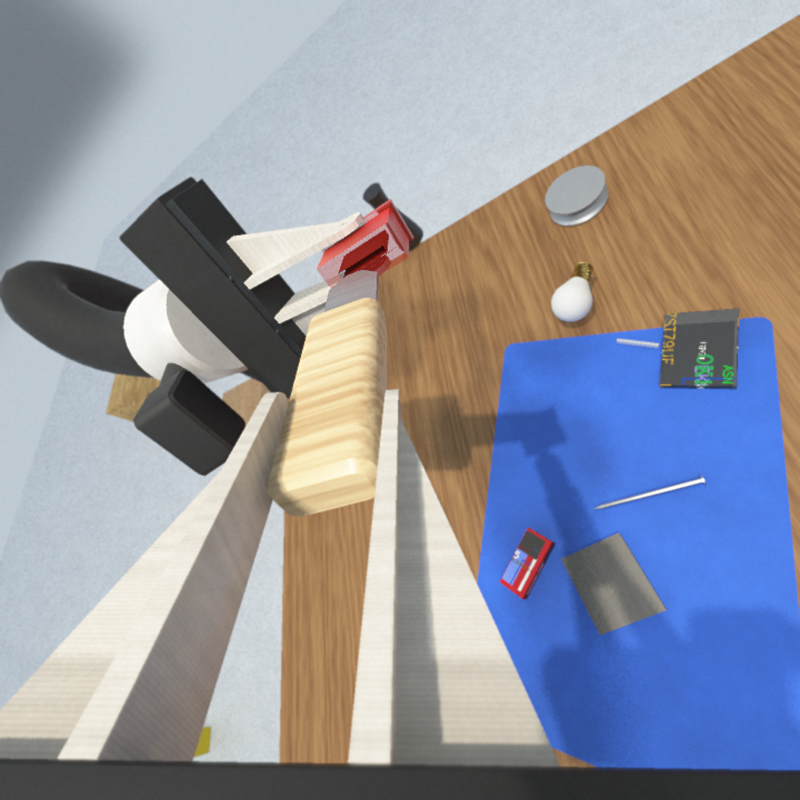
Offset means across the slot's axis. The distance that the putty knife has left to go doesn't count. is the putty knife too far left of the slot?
yes
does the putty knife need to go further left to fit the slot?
no
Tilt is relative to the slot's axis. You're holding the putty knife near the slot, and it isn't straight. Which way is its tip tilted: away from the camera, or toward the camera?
toward
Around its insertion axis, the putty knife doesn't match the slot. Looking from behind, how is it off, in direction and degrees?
Clockwise by 11°
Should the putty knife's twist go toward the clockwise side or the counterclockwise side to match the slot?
counterclockwise
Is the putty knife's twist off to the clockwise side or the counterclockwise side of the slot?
clockwise
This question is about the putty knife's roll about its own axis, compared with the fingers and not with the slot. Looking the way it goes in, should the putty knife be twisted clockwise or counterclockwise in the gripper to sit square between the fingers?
It should be twisted clockwise in the gripper.
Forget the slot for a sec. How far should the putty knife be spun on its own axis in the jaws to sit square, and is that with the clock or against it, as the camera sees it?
18 degrees with the clock
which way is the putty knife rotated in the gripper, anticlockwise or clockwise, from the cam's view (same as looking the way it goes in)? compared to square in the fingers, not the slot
anticlockwise
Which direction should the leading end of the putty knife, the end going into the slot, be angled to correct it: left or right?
right
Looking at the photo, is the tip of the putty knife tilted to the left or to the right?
To the left.
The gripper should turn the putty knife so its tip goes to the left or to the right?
So the tip goes to the right.
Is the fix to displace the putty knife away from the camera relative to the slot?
No
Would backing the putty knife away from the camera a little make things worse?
Yes
